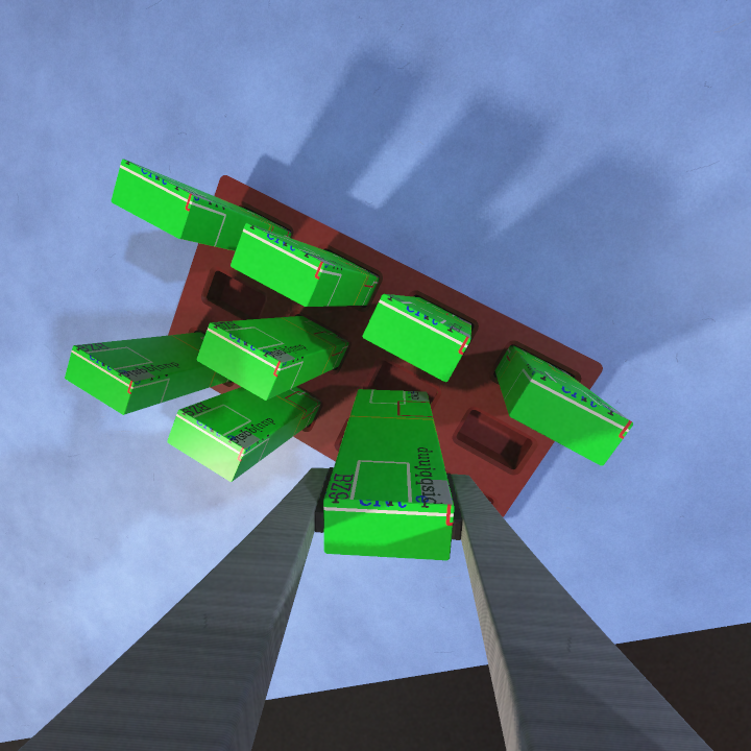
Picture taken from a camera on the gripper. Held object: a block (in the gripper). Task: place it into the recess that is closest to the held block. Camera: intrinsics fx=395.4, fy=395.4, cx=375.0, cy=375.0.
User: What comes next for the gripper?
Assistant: Swing the block's rear end 10.6 deg to the left and 5.2 deg toward the top of the picture, pivoting on its tip. Turn it 24.5 deg clockwise, as seen from its rear end. Move the block 2 mm toward the top of the picture. Then push it straight in.
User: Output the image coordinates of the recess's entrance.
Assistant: (401,390)
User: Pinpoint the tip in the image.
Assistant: (391,406)
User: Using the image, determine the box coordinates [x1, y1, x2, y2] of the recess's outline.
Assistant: [365, 359, 438, 420]
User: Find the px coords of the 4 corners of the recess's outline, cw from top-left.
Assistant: (380,359), (438,390), (421,420), (365,389)
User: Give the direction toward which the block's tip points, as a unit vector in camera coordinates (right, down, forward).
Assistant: [0.05, -0.27, 0.96]
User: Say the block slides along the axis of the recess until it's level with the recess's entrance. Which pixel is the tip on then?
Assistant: (401,394)
